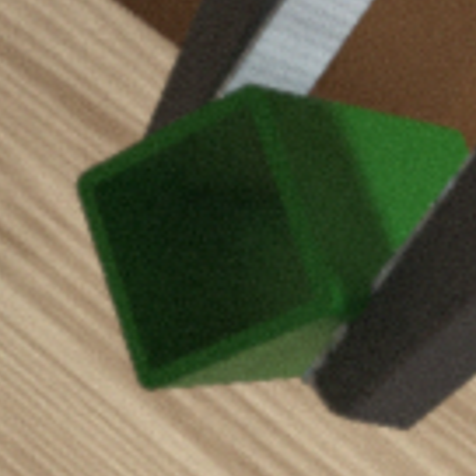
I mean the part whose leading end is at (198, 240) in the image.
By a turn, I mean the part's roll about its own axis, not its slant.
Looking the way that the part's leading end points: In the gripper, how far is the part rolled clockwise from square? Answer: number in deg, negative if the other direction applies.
-28
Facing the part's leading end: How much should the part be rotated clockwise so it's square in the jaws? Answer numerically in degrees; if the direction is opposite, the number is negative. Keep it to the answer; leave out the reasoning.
-28
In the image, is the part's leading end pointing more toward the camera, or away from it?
Toward
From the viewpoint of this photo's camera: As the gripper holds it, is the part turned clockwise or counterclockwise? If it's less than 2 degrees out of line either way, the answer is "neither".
Clockwise
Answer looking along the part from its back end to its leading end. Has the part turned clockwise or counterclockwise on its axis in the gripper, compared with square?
Counterclockwise
